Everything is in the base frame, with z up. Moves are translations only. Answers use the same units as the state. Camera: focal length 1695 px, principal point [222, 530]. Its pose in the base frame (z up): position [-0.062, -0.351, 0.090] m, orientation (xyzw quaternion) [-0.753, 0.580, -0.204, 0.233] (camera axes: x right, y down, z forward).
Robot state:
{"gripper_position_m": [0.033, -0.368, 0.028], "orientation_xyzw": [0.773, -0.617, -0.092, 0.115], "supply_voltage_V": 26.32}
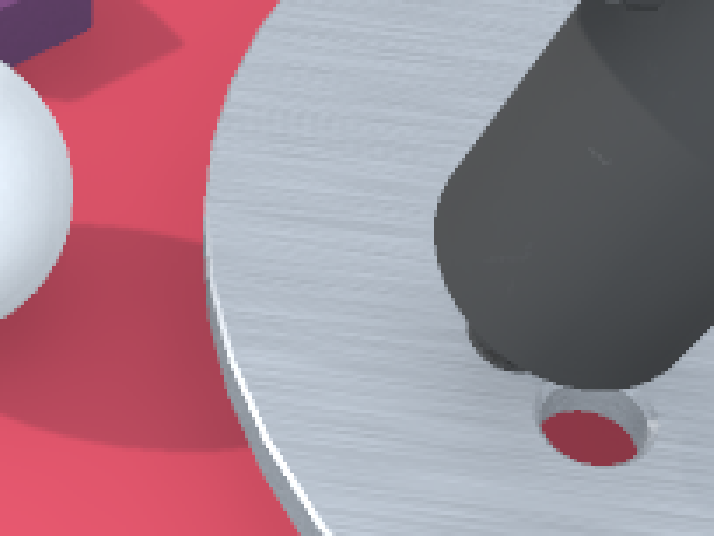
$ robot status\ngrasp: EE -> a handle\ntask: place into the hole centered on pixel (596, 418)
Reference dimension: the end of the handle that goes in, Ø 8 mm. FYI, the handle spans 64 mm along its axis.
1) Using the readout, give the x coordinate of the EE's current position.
0.033 m
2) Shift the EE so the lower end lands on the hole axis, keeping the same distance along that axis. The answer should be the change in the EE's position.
[-0.006, -0.008, 0.000]
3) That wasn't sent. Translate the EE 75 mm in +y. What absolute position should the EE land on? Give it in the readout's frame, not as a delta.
[0.033, -0.293, 0.028]
